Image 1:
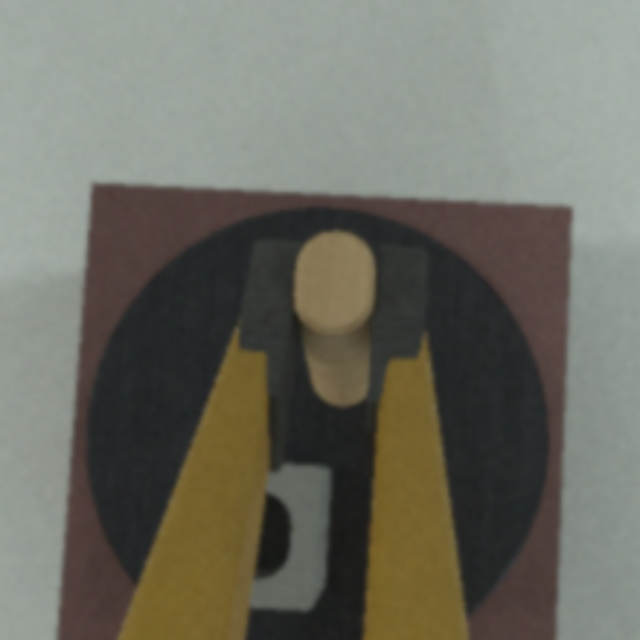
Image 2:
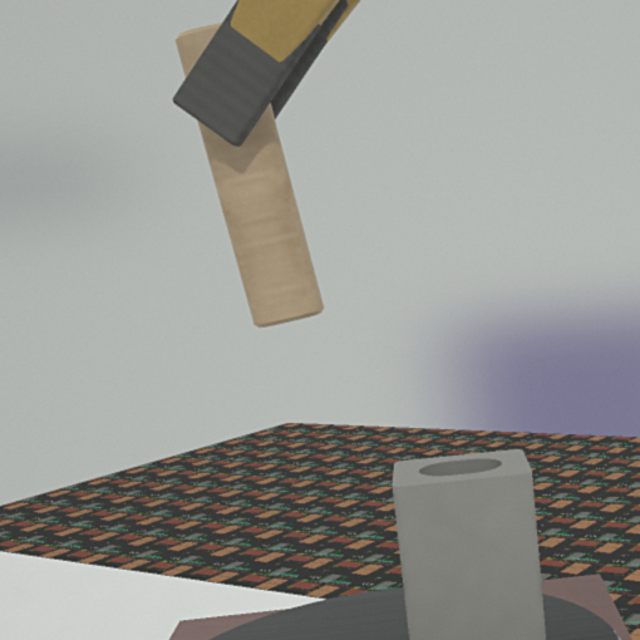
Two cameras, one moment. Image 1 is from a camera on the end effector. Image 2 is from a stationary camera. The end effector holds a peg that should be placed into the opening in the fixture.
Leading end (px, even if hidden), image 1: (344, 364)
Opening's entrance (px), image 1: (257, 535)
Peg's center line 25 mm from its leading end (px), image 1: (340, 328)
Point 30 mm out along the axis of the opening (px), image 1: (239, 545)
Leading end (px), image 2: (290, 320)
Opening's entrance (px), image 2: (460, 467)
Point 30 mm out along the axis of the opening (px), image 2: (443, 296)
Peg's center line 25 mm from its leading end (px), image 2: (252, 181)
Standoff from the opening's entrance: 2.7 cm
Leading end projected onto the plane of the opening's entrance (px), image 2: (308, 466)
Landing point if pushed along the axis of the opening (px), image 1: (349, 374)
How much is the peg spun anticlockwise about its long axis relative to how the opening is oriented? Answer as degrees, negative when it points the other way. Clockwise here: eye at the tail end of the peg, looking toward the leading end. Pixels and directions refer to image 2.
0
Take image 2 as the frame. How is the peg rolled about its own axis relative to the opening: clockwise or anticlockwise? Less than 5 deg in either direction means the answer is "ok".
ok
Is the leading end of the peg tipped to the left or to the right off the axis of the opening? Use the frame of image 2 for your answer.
Right
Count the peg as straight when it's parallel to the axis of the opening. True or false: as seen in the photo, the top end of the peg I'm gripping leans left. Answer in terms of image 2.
True
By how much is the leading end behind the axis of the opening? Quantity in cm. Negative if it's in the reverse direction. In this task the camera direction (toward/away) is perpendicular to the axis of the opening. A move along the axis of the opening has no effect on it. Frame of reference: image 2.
+1.5
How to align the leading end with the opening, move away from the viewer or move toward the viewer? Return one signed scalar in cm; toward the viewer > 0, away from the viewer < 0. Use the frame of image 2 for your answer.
+1.5
